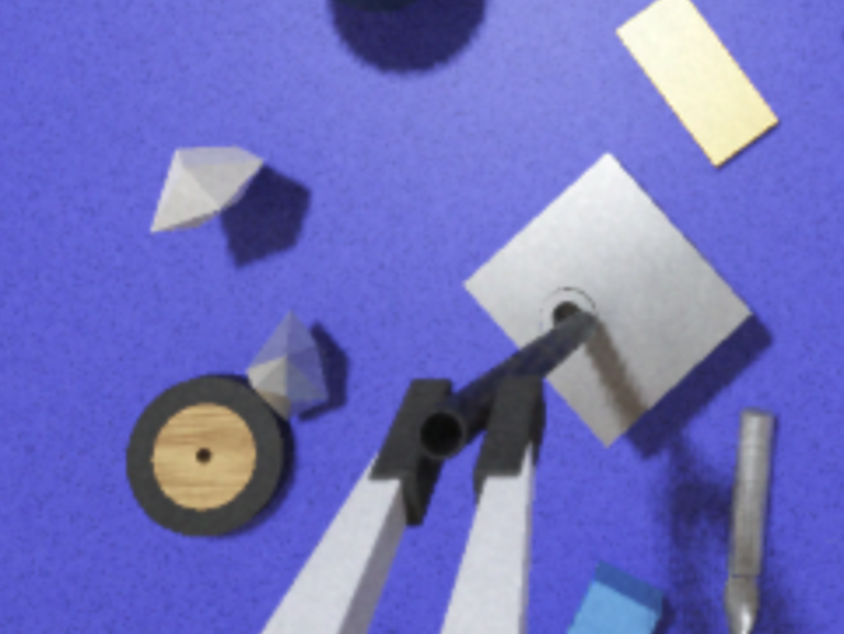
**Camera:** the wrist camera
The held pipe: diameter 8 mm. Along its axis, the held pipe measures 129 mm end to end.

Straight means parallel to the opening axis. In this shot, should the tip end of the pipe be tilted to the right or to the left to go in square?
It should be tilted to the left.

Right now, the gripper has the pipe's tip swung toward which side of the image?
Right

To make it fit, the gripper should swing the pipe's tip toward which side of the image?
Left

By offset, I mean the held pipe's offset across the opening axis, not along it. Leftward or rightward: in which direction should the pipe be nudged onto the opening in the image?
Leftward

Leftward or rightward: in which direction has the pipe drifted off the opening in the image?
Rightward

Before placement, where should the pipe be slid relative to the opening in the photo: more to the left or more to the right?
It should be slid more to the left.
